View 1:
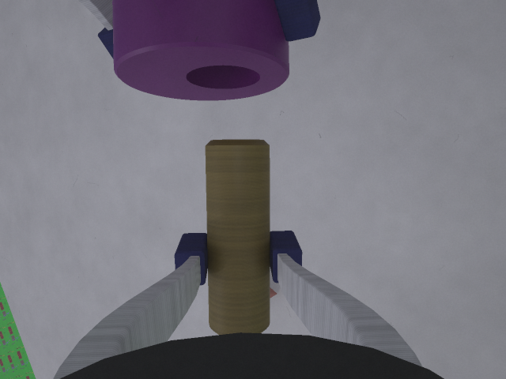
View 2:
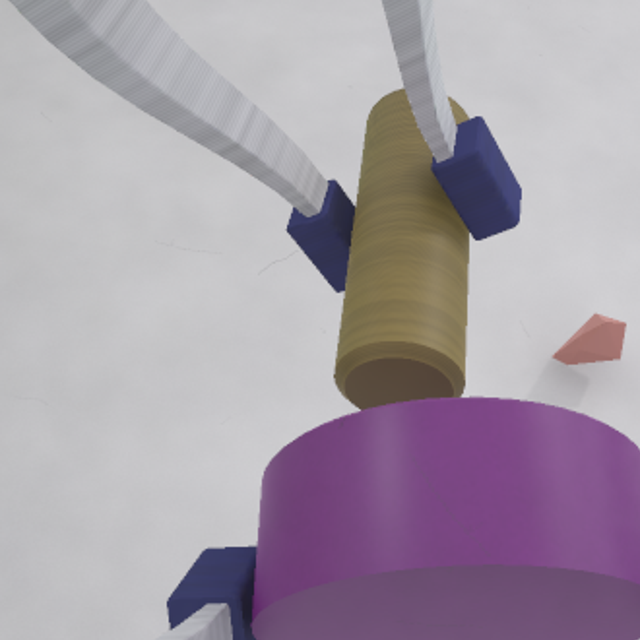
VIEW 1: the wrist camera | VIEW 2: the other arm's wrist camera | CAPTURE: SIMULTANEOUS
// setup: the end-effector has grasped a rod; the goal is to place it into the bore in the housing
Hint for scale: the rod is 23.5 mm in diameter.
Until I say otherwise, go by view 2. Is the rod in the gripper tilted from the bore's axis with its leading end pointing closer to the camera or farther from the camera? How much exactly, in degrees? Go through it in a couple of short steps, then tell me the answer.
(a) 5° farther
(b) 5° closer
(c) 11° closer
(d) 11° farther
Leading end at (399, 391)
50 mm back along its center line: (414, 195)
If it were straight, that would be at (397, 177)
The difference has a component of 16.0 px farther from the camera
At about 3.45 px/mm, that's 16.0 / 3.45 = 4.6 mm
Its tail end leans asin(4.6 / 50) = 5° that way, so its leading end points closer to the camera
=> b

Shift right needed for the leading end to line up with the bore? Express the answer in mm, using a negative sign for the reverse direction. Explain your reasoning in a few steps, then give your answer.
Leading end at (399, 391), bore at (415, 493)
Gap along the axis ≈ 21.8 mm
Pushed straight in, it lands at (399, 504)
Its miss has a component of 15.9 px left
Scale that way ≈ 6.09 px/mm
Offset = 15.9 / 6.09 = 2.6 mm
=> 2.6

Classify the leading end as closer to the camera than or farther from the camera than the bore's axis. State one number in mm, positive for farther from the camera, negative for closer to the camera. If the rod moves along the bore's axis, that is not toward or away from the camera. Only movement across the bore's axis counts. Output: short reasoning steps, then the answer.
View 2: leading end at (399, 391), bore at (415, 493)
View 1: leading end at (237, 140), bore at (223, 78)
Let g be the gap along the axis, d the offset away from view 2's camera, and s the offset to the right in view 2
s ≈ -2.6 mm
In view 2 it looks 18.3 mm out along the axis: 0.92 g - 0.39 d = 18.3
In view 1 it looks 21.5 mm out along the axis: 0.95 g + 0.25 d + 0.17 s = 21.5
Solving: g = 21.9 mm, d = 4.7 mm
=> 4.7

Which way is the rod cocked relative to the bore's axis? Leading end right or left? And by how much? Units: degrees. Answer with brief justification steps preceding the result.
Leading end at (399, 391)
50 mm back along its center line: (414, 195)
If it were straight, that would be at (397, 177)
The difference has a component of 16.7 px right
At about 4.87 px/mm, that's 16.7 / 4.87 = 3.4 mm
Its tail end leans asin(3.4 / 50) = 4° that way, so its leading end points left
=> left, 4°
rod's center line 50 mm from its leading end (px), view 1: (239, 272)
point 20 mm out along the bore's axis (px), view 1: (224, 134)
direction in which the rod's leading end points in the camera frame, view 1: [-0.01, -0.99, -0.11]
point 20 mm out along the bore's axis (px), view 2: (414, 387)
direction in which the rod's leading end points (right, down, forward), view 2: [-0.01, 0.85, -0.53]
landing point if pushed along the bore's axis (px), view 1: (236, 80)

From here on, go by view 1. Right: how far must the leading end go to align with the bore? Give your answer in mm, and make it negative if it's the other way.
-4.6

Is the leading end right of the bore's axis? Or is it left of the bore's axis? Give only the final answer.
right
